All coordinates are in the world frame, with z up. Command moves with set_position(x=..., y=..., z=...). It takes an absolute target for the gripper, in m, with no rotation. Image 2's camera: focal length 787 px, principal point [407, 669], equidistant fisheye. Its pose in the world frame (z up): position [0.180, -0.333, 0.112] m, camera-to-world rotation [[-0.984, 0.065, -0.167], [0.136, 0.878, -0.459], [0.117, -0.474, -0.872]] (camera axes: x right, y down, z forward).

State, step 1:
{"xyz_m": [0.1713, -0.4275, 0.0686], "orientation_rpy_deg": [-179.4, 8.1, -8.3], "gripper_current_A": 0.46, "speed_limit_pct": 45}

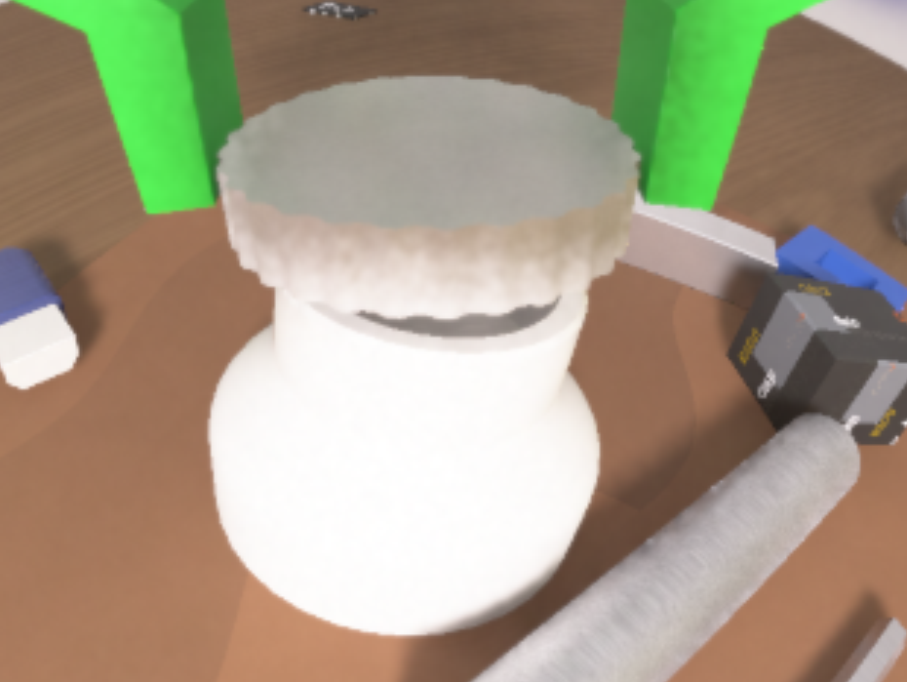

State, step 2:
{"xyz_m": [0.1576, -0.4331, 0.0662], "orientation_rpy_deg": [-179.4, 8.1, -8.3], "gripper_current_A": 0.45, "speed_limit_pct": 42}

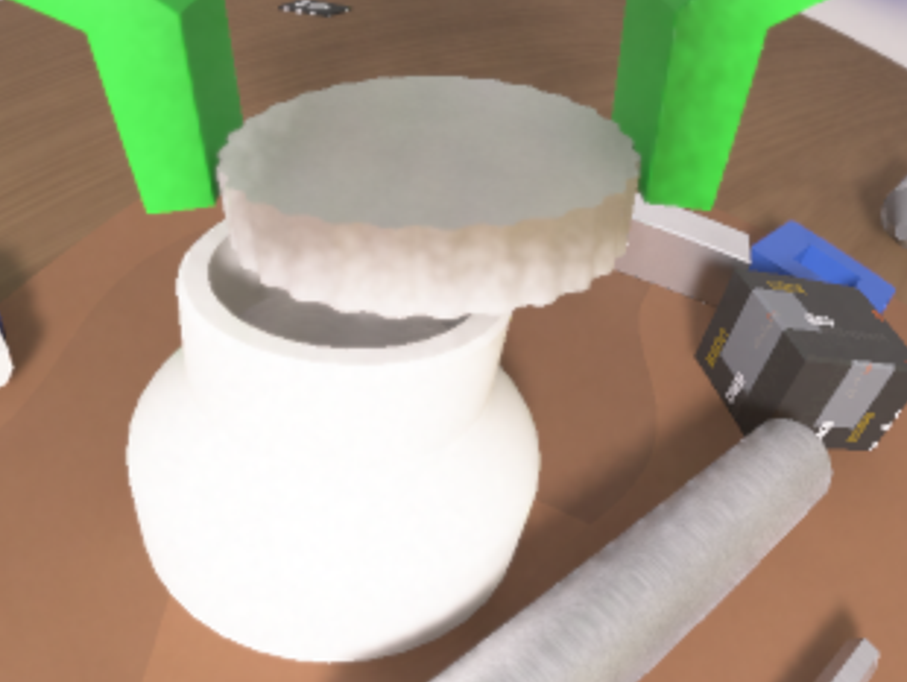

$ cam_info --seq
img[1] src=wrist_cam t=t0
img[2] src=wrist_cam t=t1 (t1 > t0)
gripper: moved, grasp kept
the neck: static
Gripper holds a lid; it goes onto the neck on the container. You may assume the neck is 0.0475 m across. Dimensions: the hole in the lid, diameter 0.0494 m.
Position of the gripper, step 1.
[0.1713, -0.4275, 0.0686]
